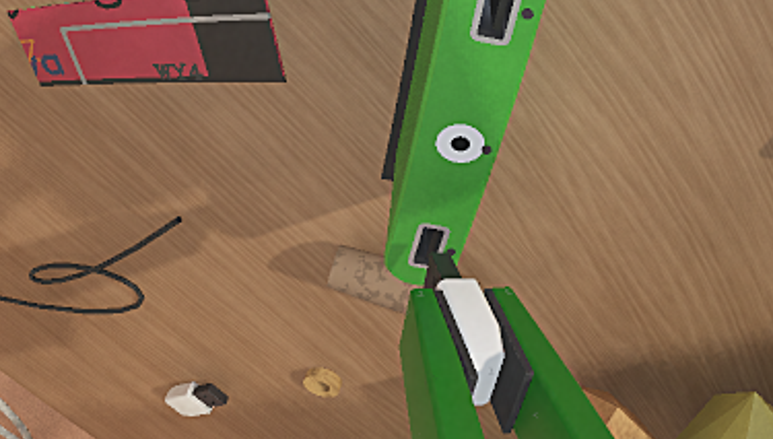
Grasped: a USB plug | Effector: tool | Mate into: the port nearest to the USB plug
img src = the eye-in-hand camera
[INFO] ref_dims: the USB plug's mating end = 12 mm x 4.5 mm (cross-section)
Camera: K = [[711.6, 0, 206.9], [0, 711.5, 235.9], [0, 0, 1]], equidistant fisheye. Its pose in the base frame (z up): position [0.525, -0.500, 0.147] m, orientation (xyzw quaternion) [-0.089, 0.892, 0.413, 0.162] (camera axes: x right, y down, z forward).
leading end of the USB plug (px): [435, 275]
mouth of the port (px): [428, 247]
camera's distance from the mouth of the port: 16.0 cm
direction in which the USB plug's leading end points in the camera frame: [0.00, -0.53, 0.84]
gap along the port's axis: 9 mm
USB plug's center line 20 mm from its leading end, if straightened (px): [428, 353]
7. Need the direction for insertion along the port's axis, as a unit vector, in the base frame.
[0.11, 0.01, -0.99]
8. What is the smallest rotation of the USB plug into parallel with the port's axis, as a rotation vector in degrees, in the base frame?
[-17, 14, -2]
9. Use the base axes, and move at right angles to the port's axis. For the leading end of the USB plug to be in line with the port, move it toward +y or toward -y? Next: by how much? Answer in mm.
1 mm +y
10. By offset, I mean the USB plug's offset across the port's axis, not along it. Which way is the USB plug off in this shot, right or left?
It's off to the right.
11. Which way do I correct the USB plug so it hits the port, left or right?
left
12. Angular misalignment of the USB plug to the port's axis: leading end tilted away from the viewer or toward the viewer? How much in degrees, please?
14° away
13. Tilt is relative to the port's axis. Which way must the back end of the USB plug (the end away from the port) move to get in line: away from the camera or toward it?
Away from the camera
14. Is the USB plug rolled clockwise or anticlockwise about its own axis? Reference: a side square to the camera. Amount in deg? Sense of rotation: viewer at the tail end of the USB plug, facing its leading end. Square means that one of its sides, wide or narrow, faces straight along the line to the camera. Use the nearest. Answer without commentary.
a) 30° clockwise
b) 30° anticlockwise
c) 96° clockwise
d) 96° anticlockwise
a
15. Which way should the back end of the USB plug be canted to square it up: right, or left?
It should be canted left.
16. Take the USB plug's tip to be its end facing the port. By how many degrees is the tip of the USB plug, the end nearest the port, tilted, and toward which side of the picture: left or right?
17° to the left
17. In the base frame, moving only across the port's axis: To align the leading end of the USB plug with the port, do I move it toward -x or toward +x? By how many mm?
2 mm +x
